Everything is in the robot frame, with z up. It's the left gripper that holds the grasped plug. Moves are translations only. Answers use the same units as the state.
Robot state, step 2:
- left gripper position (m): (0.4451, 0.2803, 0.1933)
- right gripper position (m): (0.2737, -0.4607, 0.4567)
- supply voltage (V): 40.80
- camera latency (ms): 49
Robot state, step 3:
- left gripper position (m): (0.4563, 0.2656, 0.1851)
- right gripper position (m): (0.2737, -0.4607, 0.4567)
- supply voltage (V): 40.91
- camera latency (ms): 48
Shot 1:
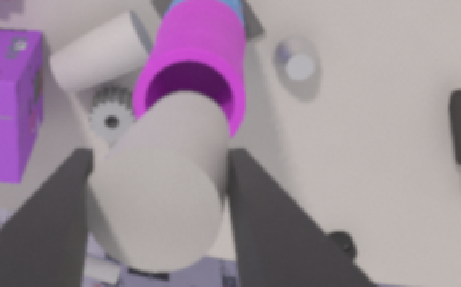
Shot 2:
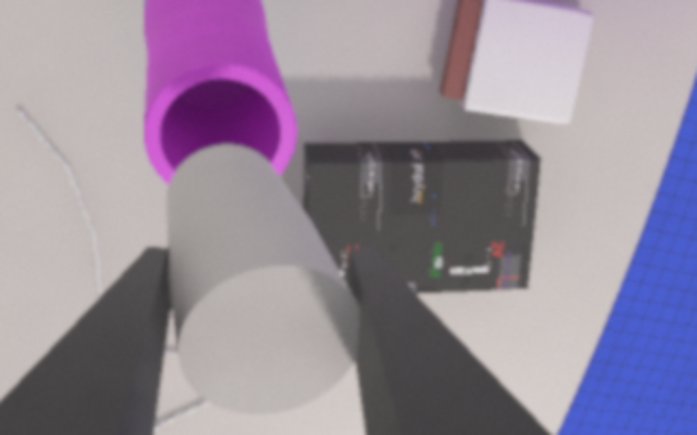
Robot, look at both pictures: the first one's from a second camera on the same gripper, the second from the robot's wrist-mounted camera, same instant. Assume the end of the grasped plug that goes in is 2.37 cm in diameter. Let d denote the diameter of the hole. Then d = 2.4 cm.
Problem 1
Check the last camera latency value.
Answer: 48 ms

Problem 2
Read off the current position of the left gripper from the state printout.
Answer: (0.4563, 0.2656, 0.1851)
